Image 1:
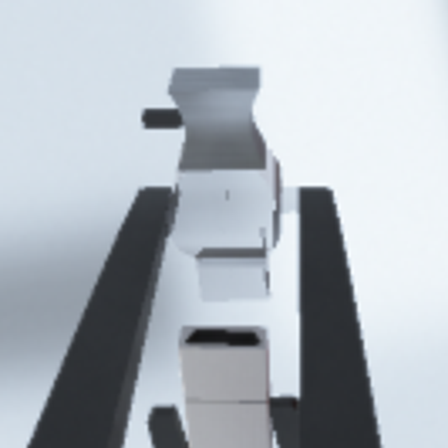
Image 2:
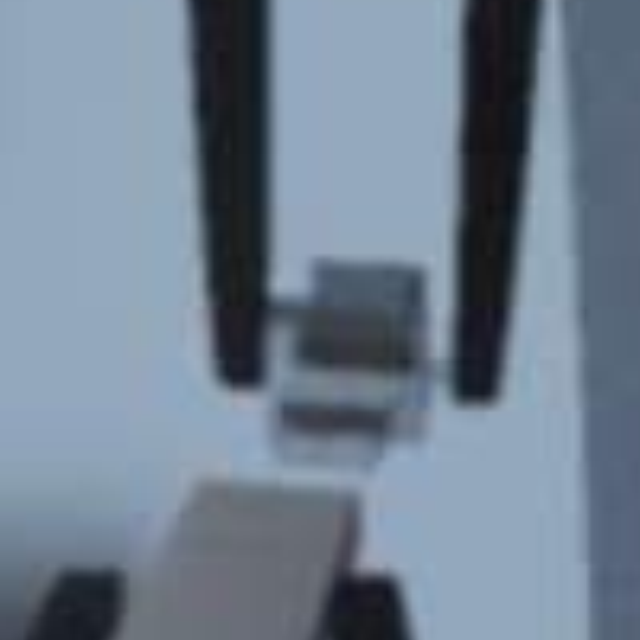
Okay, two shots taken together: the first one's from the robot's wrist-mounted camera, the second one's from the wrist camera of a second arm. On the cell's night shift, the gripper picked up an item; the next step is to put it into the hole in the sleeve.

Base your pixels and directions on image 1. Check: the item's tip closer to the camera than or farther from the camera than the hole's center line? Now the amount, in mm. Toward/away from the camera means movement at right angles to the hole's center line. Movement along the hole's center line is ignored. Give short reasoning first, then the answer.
Image 1: tip at (236, 296), hole at (223, 337)
Image 2: tip at (324, 458), hole at (277, 516)
Let g be the gap along the axis, d the offset away from image 1's camera, and s the offset to the right in image 1
s ≈ 3.5 mm
In image 1 it looks 9.1 mm out along the axis: 0.78 g + 0.62 d - 0.01 s = 9.1
In image 2 it looks 9.1 mm out along the axis: 0.49 g - 0.85 d + 0.2 s = 9.1
Solving: g = 13.4 mm, d = -2.1 mm
Final answer: closer, 2.1 mm

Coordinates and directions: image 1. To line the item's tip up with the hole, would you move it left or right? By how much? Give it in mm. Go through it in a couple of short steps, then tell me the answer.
Tip at (236, 296), hole at (223, 337)
Gap along the axis ≈ 13.3 mm
Pushed straight in, it lands at (239, 342)
Its miss has a component of 15.2 px right
Scale that way ≈ 4.37 px/mm
Offset = 15.2 / 4.37 = 3.5 mm
Final answer: left, 3.5 mm

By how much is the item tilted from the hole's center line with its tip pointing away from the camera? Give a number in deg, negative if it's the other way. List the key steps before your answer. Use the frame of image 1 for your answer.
If it were straight, the item would be seen about 54° from end-on
It's seen about 51° from end-on
Its back end leans 54 - 51 = 3° closer to the camera, so its tip points farther from the camera
Final answer: 3

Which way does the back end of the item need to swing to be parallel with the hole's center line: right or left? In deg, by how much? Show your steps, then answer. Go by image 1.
Tip at (236, 296)
50 mm back along its center line: (216, 94)
If it were straight, that would be at (225, 88)
The difference has a component of 9.2 px left
At about 5.1 px/mm, that's 9.2 / 5.1 = 1.8 mm
Its back end leans asin(1.8 / 50) = 2° that way, so its tip points right
Final answer: right, 2 degrees

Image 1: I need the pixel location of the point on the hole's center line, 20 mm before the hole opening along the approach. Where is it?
(218, 266)

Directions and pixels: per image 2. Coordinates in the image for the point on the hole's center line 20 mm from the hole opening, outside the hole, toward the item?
(304, 446)

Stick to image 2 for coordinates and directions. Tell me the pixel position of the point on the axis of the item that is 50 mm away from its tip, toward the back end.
(365, 301)

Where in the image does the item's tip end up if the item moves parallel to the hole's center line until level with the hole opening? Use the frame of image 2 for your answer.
(307, 505)

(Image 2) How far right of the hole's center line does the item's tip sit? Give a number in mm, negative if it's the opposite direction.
2.9

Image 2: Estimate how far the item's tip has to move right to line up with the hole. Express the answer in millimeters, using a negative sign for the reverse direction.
-2.9
